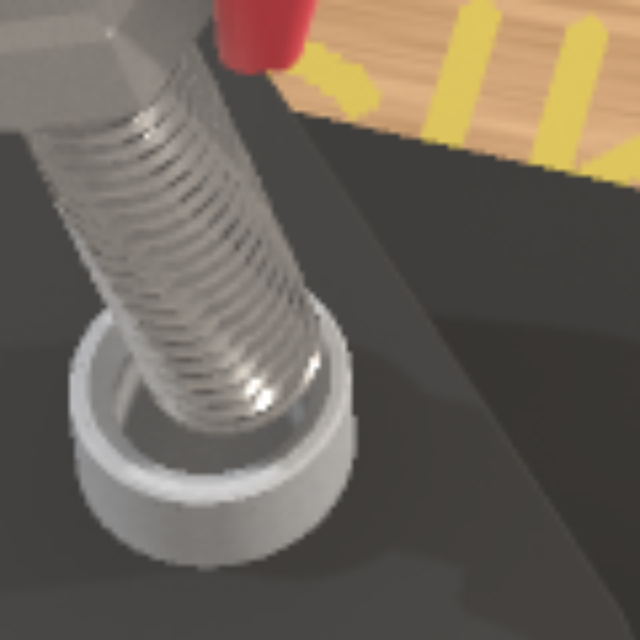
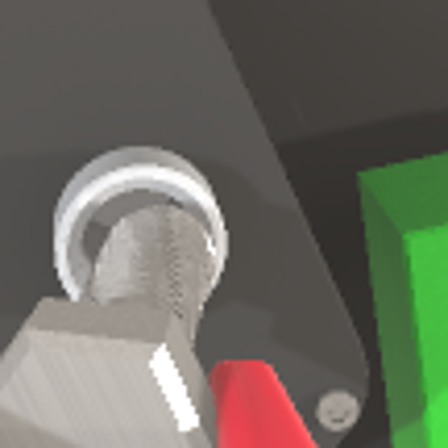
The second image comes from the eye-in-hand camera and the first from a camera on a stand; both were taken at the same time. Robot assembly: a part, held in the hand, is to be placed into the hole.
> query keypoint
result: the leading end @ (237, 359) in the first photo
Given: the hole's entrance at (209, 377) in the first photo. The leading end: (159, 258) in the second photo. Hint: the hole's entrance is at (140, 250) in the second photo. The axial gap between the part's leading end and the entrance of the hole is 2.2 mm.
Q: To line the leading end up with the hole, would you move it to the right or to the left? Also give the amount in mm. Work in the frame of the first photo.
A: 1.9 mm left

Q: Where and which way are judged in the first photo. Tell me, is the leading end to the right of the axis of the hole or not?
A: yes

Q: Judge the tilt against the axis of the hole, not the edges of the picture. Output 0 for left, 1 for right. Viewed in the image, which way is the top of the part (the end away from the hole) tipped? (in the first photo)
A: 0

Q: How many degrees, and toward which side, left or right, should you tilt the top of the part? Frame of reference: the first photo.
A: 12 degrees, right
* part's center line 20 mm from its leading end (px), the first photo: (156, 187)
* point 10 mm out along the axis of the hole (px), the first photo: (202, 290)
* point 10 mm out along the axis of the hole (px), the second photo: (147, 280)
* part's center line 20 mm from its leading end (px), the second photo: (133, 323)
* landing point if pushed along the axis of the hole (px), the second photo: (158, 251)
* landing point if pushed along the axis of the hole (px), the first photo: (239, 378)

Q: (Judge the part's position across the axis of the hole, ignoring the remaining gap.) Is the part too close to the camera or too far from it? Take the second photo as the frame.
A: Too far

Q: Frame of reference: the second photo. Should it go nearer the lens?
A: Yes
